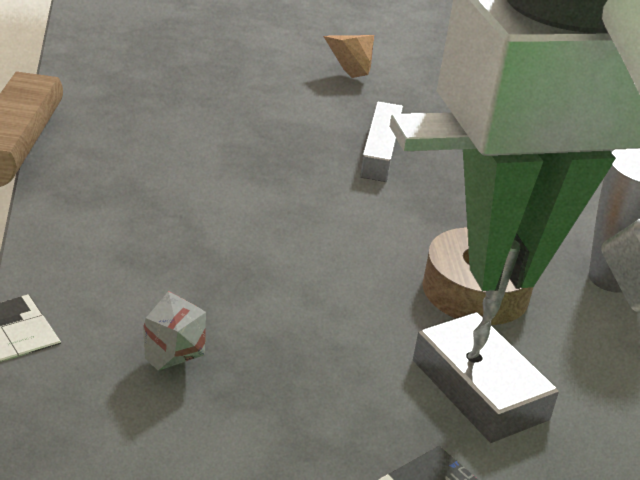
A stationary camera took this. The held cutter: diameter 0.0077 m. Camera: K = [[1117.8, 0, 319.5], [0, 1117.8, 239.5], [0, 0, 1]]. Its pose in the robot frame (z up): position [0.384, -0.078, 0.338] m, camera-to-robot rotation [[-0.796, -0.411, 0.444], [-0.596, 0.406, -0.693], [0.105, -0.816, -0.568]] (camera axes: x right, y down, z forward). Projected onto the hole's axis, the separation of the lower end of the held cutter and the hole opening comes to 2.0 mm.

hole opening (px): [474, 357]
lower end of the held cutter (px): [474, 354]

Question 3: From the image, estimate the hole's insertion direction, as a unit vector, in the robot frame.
[0.00, 0.00, -1.00]

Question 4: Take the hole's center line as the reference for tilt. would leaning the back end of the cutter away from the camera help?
yes

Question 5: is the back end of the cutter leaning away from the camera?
no

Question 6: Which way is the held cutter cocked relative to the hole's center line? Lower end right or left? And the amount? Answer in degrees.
left, 3.8°

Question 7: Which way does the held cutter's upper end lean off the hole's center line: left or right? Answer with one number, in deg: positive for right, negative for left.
3.8

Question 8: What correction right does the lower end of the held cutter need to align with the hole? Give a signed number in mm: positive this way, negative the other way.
0.4
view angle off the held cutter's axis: 45.5°
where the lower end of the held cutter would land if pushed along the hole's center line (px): [473, 357]
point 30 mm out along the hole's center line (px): [487, 304]

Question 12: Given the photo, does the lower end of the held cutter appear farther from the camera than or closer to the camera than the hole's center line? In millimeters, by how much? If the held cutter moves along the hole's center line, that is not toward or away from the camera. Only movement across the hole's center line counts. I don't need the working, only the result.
closer, 0.6 mm
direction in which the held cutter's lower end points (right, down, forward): [-0.14, 0.74, 0.66]

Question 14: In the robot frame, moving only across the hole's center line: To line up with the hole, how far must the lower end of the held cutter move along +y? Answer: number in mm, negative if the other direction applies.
-0.8
